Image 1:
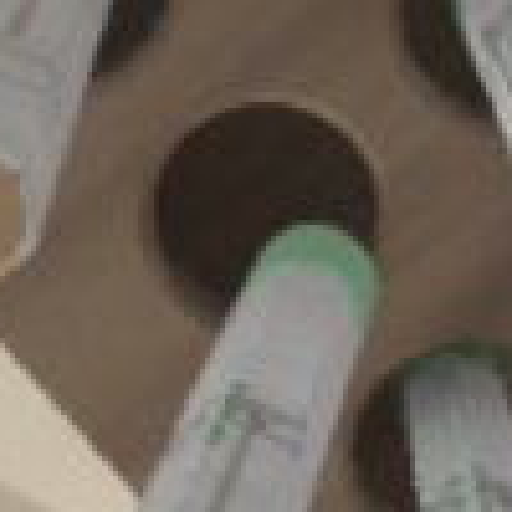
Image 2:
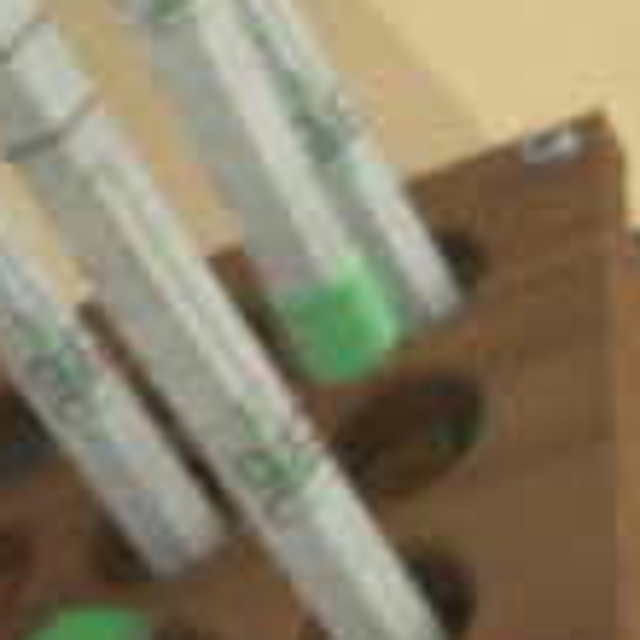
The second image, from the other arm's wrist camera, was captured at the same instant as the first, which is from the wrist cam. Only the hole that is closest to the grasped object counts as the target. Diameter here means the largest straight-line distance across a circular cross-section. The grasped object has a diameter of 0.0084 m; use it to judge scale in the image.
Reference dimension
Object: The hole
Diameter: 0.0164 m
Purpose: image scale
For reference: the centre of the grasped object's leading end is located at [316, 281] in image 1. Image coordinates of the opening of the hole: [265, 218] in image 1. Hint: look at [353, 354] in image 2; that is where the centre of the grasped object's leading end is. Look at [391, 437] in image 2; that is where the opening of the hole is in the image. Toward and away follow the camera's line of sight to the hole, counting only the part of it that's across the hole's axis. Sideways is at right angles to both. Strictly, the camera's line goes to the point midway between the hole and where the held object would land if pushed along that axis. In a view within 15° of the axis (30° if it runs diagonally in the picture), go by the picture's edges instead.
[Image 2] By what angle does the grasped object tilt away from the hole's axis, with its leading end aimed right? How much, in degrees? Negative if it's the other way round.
-3
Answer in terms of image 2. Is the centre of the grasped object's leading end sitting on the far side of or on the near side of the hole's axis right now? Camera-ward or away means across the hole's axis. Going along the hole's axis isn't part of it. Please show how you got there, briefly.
Image 2: leading end at [353, 354], hole at [391, 437]
Image 1: leading end at [316, 281], hole at [265, 218]
Let g be the gap along the axis, d the offset away from image 2's camera, and s the offset to the right in image 2
s ≈ 1.0 mm
In image 2 it looks 7.9 mm out along the axis: 0.83 g + 0.56 d = 7.9
In image 1 it looks 3.4 mm across the axis (right is positive): 0.87 d - 0.48 s = 3.4
Solving: g = 6.5 mm, d = 4.5 mm
Answer: Far side
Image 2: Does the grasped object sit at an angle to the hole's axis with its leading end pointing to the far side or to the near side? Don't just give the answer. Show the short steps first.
If it were straight, the grasped object would be seen about 58° from end-on
It's seen about 52° from end-on
Its tail end leans 58 - 52 = 6° to the near side, so its leading end points to the far side
Answer: Far side
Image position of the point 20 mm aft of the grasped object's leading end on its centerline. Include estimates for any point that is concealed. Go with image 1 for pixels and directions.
[283, 362]
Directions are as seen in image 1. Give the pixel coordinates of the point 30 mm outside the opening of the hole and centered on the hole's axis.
[266, 331]
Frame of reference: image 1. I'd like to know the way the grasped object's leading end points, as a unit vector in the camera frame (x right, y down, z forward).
[0.17, -0.34, 0.92]
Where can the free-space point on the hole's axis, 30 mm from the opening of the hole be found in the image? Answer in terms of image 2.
[227, 172]
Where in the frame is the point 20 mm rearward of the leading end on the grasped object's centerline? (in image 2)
[264, 182]
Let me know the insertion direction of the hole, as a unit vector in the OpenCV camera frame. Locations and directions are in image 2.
[0.41, 0.69, 0.59]
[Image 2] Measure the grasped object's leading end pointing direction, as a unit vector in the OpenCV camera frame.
[0.32, 0.67, 0.67]
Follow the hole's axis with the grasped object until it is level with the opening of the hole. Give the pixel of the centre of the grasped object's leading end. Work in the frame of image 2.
[386, 407]
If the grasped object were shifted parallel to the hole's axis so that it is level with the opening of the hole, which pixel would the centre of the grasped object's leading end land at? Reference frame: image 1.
[314, 259]
